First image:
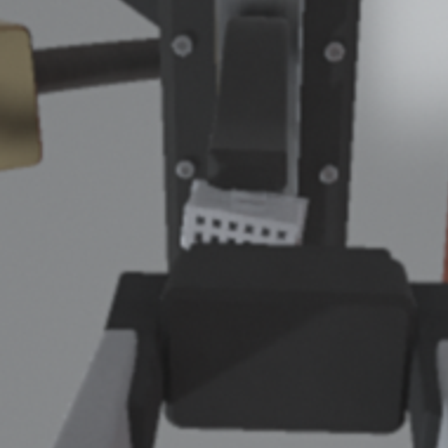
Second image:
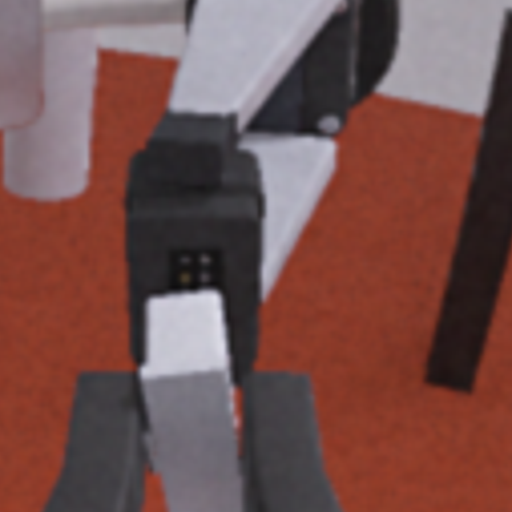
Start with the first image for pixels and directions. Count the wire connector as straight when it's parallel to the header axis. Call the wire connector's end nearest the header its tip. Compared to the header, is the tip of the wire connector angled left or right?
Left.
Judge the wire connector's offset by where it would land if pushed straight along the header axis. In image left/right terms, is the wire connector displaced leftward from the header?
Yes
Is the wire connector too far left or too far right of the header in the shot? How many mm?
Left, 9 mm
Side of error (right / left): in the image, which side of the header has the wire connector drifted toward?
Left
